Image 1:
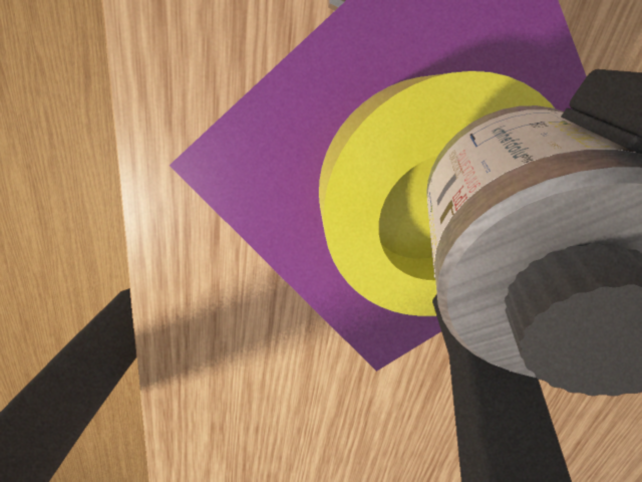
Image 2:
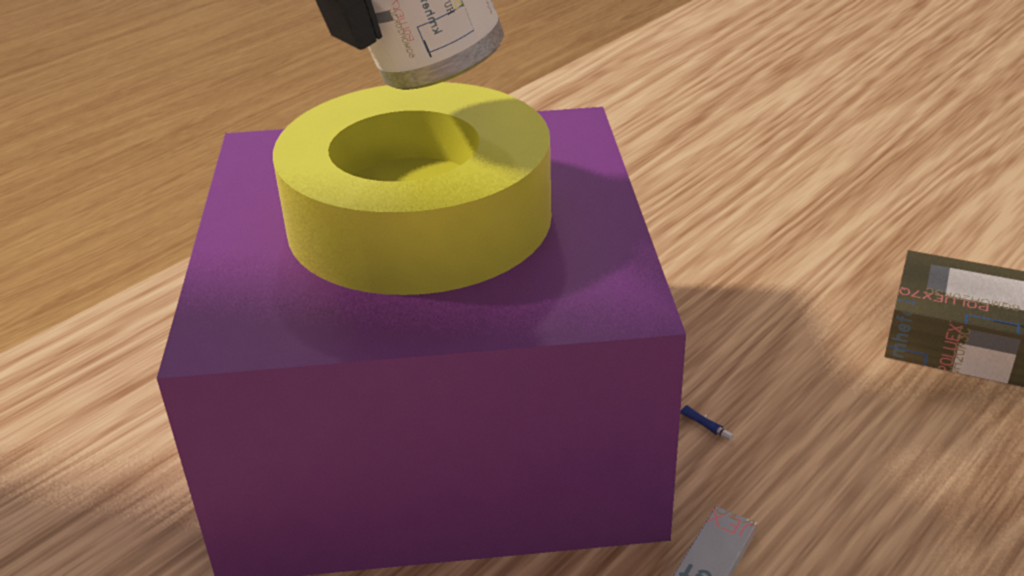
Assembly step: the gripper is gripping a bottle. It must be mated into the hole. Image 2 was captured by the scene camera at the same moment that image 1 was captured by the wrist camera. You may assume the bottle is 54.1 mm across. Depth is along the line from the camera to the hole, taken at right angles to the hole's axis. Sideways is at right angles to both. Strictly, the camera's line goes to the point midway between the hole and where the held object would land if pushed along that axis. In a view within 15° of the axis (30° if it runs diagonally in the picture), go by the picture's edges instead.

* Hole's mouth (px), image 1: (445, 221)
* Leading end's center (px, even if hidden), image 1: (506, 185)
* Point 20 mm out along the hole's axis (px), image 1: (465, 239)
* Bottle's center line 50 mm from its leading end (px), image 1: (559, 268)
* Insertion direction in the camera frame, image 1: [-0.06, -0.41, 0.91]
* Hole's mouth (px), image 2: (404, 143)
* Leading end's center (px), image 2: (445, 59)
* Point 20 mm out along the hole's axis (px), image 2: (399, 100)
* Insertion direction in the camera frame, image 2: [0.03, 0.82, 0.58]
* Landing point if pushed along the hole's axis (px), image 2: (449, 123)
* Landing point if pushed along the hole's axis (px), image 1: (467, 168)

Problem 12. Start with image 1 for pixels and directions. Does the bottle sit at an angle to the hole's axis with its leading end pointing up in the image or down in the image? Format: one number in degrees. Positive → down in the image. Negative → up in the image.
-15

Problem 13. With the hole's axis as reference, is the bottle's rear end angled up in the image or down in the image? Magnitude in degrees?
Down, 15°

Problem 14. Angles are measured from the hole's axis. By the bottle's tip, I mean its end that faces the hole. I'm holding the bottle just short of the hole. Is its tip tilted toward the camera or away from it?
Away from the camera.

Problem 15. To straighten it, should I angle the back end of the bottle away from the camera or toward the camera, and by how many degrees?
Away from the camera, 10 degrees
